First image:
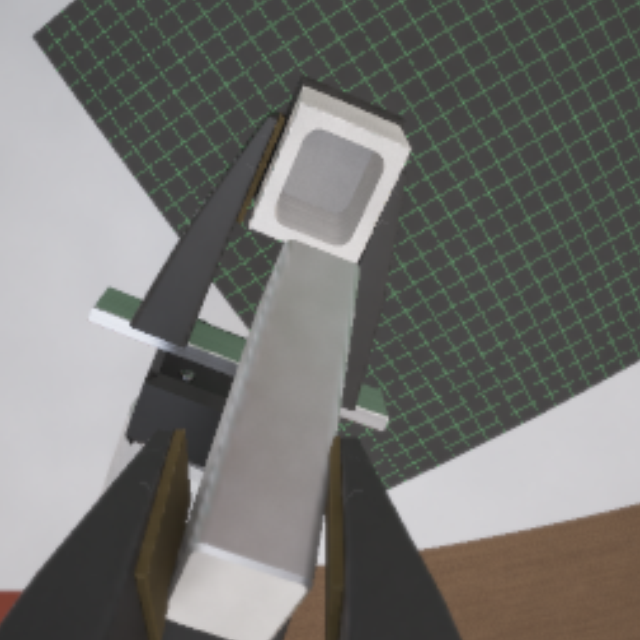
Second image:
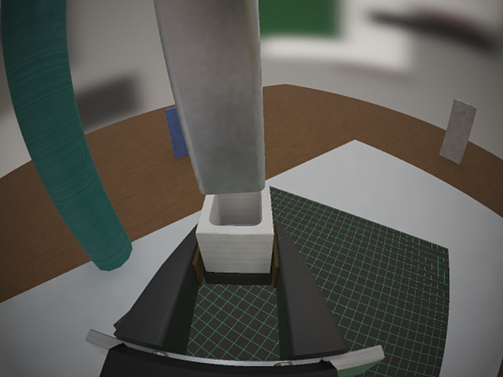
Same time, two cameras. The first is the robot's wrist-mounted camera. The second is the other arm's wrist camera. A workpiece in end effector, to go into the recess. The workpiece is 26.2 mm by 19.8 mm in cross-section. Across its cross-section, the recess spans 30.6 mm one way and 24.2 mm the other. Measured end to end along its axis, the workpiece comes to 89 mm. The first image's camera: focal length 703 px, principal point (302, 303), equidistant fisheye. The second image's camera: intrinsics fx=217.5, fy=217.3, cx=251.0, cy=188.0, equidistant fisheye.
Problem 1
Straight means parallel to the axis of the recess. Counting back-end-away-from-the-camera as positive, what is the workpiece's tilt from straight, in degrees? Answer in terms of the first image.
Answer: 8.3 degrees

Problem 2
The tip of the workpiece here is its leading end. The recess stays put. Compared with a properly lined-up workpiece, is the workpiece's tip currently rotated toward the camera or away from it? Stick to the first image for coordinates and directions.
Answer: The tip is rotated 8.3° toward the camera.

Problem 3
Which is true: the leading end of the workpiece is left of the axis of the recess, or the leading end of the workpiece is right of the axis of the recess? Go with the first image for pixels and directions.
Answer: left

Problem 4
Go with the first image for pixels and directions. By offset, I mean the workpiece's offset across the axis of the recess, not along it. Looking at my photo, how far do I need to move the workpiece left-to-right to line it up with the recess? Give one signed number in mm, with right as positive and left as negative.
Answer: +5.4 mm

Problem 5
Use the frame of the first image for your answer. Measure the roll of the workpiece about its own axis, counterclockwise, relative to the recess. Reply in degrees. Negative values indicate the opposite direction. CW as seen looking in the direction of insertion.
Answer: +1.8

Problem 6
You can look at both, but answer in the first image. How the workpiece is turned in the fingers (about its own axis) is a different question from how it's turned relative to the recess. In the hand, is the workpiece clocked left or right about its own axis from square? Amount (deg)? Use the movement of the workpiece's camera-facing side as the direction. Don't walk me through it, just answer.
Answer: 19.0° right

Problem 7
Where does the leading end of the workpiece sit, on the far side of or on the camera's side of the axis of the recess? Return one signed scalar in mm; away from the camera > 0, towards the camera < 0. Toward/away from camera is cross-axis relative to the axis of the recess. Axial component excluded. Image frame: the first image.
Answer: +17.0

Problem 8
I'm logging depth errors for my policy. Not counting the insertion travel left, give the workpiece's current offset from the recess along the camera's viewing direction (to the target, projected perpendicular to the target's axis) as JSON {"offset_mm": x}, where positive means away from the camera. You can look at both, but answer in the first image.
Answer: {"offset_mm": 17.0}
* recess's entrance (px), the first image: (328, 189)
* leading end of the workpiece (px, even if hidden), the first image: (307, 290)
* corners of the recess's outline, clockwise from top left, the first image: (309, 123), (390, 157), (346, 251), (268, 220)
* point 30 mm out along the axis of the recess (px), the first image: (329, 226)
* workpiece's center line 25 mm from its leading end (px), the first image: (291, 352)
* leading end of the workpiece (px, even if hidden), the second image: (233, 166)
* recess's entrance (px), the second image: (236, 203)
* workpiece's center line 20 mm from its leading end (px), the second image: (226, 113)
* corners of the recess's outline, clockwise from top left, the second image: (216, 185), (261, 185), (262, 226), (207, 225)
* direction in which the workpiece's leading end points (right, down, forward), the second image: [0.06, 0.70, 0.72]
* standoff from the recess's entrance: 30.6 mm
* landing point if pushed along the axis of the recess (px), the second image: (237, 230)
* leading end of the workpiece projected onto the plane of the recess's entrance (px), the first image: (309, 244)
